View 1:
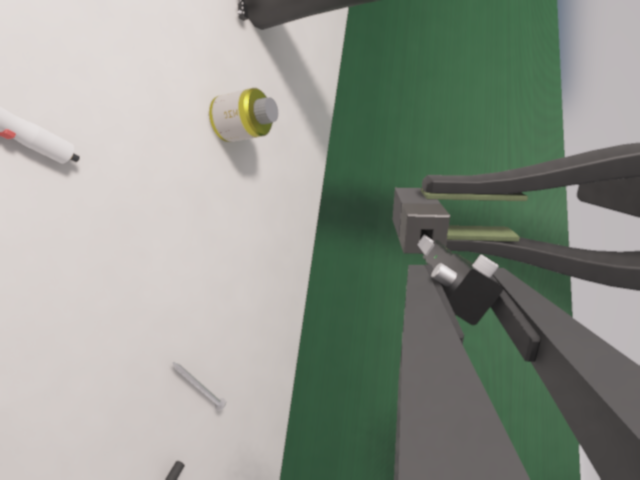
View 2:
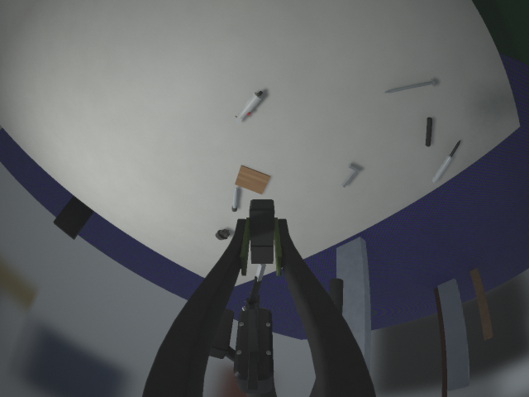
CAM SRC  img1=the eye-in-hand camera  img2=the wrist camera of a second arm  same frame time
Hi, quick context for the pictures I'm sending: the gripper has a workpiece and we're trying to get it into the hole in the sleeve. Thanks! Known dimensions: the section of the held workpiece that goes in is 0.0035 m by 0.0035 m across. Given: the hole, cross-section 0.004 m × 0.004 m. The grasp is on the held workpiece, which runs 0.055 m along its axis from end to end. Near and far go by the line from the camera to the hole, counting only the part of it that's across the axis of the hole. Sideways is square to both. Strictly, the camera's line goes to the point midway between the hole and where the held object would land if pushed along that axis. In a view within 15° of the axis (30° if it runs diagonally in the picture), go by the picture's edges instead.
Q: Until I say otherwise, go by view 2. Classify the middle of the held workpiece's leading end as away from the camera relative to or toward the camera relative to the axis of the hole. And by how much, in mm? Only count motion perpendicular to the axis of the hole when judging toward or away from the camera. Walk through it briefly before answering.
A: View 2: tip at (262, 263), hole at (262, 257)
View 1: tip at (425, 243), hole at (426, 235)
Let g be the gap along the axis, d the offset away from view 2's camera, and s the offset to the right in view 2
s ≈ 0.2 mm
In view 2 it looks 4.2 mm out along the axis: 0.78 g - 0.63 d = 4.2
In view 1 it looks -1.3 mm across the axis (right is positive): -0.85 d - 0.52 s = -1.3
Solving: g = 6.5 mm, d = 1.4 mm
So: 1.4 mm away
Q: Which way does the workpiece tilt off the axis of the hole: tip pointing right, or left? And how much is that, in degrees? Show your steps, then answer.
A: Tip at (262, 263)
30 mm back along its center line: (254, 291)
If it were straight, that would be at (262, 293)
The difference has a component of 8.0 px left
At about 1.33 px/mm, that's 8.0 / 1.33 = 6.0 mm
Its rear end leans asin(6.0 / 30) = 12° that way, so its tip points right
So: 12° right
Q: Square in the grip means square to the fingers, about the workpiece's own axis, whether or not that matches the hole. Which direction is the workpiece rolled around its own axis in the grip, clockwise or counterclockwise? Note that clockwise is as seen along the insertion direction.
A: Clockwise
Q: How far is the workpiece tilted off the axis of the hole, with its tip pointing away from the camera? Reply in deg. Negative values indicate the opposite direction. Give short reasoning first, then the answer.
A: Tip at (262, 263)
30 mm back along its center line: (254, 291)
If it were straight, that would be at (262, 293)
The difference has a component of 1.4 px away from the camera
At about 0.96 px/mm, that's 1.4 / 0.96 = 1.5 mm
Its rear end leans asin(1.5 / 30) = 3° that way, so its tip points toward the camera
So: -3
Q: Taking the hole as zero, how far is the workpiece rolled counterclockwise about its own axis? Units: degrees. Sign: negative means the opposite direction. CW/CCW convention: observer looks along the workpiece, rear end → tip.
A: -31
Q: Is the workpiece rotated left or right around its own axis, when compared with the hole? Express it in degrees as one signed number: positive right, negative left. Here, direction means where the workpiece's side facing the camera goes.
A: 31
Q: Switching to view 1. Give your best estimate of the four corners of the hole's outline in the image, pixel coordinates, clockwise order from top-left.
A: (420, 229), (433, 229), (432, 241), (419, 240)
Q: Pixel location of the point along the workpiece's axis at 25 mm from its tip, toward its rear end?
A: (440, 260)
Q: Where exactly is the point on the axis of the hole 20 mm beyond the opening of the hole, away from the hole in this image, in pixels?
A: (439, 260)
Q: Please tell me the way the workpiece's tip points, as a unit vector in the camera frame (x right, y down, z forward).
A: [0.11, -0.16, 0.98]
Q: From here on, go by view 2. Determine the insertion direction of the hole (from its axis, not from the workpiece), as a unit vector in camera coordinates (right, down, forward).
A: [0.00, -0.92, -0.40]
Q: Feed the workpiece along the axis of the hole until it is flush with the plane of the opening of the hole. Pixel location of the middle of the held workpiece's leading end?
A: (262, 256)
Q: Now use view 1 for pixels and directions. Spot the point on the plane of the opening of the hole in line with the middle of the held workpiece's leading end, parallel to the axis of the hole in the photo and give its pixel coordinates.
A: (421, 235)
